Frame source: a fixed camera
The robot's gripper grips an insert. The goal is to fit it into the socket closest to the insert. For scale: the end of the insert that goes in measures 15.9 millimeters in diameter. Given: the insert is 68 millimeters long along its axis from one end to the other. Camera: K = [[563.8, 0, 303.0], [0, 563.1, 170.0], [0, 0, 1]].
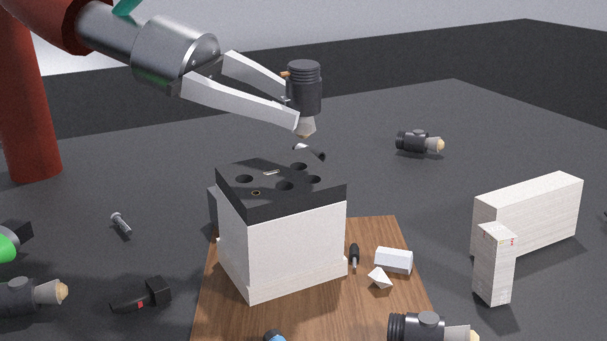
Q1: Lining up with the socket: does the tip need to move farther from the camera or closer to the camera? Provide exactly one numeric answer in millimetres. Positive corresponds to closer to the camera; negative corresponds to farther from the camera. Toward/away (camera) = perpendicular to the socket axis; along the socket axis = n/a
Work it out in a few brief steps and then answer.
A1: Tip at (303, 136), socket at (298, 166)
Gap along the axis ≈ 31.5 mm
Pushed straight in, it lands at (302, 167)
Its miss has a component of 0.9 px closer to the camera
Scale that way ≈ 0.51 px/mm
Offset = 0.9 / 0.51 = 1.8 mm
=> -1.8
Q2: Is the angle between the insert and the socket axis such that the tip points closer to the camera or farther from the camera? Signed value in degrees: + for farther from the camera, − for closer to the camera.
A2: 0
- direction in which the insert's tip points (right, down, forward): [-0.01, 0.88, 0.48]
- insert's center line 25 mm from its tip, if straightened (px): (303, 110)
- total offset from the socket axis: 4.3 mm
